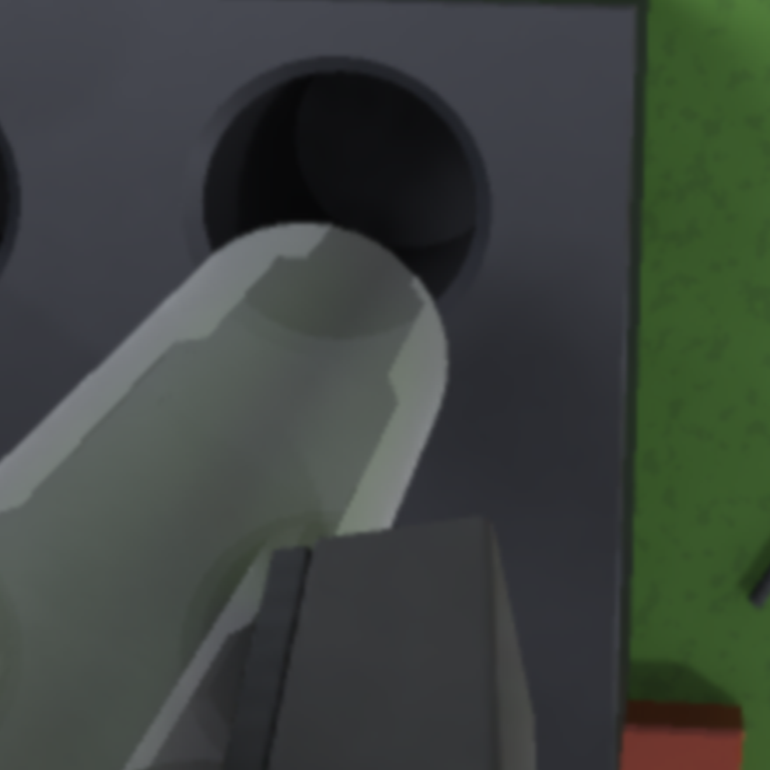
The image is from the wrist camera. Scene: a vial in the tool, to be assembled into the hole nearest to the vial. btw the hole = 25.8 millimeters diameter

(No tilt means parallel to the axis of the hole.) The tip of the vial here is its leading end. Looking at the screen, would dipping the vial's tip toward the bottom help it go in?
Yes
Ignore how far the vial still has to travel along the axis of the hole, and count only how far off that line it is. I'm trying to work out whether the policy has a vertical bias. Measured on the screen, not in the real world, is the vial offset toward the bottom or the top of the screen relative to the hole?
Bottom
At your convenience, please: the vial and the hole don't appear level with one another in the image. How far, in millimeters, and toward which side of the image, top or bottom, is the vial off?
Toward the bottom, 7 mm
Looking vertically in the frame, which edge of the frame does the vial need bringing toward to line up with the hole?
The top edge
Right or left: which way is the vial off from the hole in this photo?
It's off to the right.
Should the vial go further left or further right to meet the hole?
left
